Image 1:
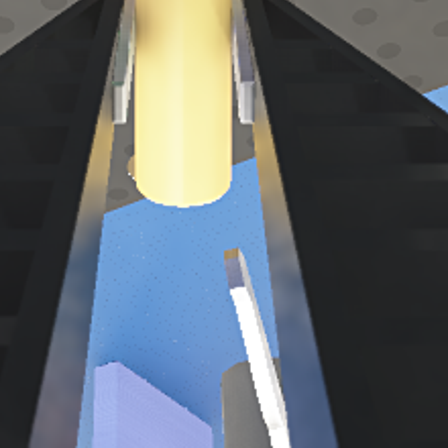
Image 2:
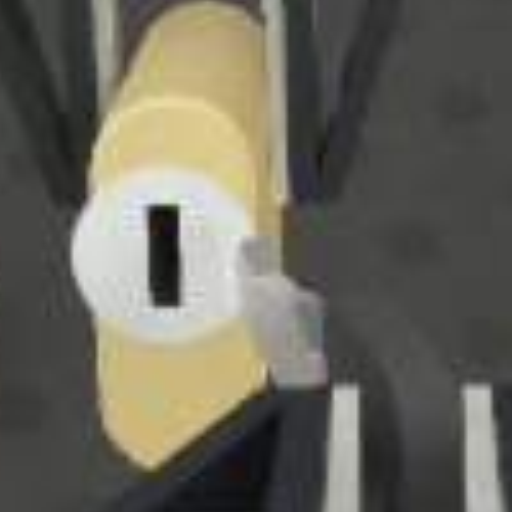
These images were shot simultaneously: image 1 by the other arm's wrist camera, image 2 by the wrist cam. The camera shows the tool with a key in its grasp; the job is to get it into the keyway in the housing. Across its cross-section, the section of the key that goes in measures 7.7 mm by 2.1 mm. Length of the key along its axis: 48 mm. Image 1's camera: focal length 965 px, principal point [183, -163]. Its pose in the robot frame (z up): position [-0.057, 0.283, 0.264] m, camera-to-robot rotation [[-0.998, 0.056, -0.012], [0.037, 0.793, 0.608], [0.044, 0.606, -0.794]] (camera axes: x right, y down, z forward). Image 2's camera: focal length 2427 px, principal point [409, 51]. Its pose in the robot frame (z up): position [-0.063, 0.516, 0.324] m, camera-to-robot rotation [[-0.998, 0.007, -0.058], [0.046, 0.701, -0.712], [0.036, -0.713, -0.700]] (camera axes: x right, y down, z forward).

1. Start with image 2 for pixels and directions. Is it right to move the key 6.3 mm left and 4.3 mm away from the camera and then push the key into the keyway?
Not yet. Swing the key's tail end 14 degrees left and 4 degrees away from the camera, pivoting on its tip. Turn it 3 degrees clockwise, as seen from its tail end. Then make that move, and push it straight in.

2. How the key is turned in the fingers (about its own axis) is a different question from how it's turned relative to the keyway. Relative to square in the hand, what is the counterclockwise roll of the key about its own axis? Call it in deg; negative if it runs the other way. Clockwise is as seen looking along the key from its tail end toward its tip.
3

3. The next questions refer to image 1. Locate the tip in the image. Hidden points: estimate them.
[231, 253]

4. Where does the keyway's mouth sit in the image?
[177, 165]

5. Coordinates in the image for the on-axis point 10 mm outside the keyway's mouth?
[177, 235]

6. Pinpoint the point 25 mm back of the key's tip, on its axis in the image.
[277, 422]

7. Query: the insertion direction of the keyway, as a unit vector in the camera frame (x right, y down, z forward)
[0.00, -0.99, -0.11]

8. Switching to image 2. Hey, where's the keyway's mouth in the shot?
[164, 255]

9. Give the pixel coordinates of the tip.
[251, 269]

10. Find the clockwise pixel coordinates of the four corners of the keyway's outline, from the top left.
[146, 203], [178, 203], [182, 307], [150, 307]

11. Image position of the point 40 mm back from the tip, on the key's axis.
[398, 489]

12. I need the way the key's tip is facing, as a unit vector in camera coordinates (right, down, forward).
[-0.26, -0.21, 0.94]

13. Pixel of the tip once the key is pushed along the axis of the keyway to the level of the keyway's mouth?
[260, 221]

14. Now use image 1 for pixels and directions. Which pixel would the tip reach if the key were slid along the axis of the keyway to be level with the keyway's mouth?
[231, 173]

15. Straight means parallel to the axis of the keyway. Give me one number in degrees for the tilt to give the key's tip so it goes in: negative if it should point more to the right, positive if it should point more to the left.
-15°

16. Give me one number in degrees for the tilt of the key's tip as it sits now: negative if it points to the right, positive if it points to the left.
+15°
